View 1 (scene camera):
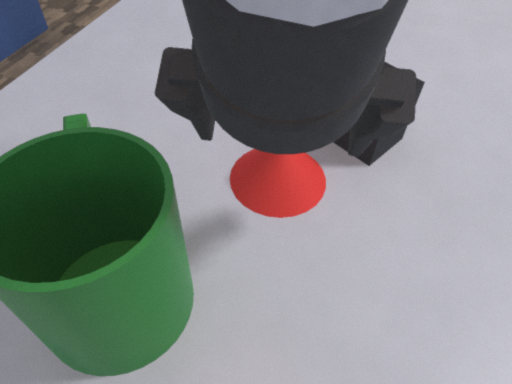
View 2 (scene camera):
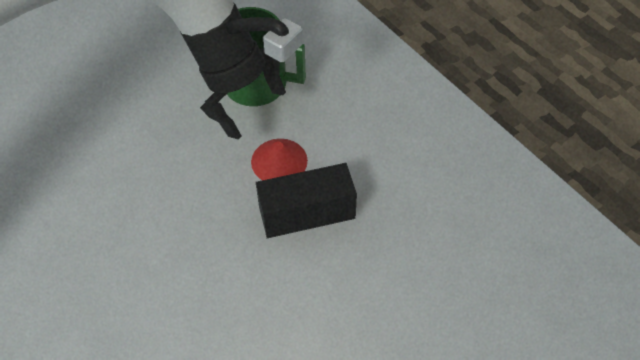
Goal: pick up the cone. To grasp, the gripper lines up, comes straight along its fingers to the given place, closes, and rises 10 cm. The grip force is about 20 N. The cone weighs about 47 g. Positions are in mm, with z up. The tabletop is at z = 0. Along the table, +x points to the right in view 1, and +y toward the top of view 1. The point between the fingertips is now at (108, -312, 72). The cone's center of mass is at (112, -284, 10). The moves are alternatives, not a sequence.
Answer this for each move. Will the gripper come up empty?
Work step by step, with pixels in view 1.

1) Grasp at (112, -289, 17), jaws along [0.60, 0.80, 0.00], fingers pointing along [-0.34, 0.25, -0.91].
Open fingertips: (247, 202) and (309, 139)
Their height above the table: 17 mm
Way in: clear.
The fingers overlap it by 15 mm from their tips.
They meet a corner or a slope.
That's too steep for friction to hold.
Answer: Yes.

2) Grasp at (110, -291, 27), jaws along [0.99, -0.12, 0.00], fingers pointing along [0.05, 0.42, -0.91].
Open fingertips: (223, 154) and (335, 166)
Their height above the table: 27 mm
Way in: clear.
The fingers overlap it by 4 mm from their tips.
They meet a corner or a slope.
That's too steep for friction to hold.
Answer: Yes.
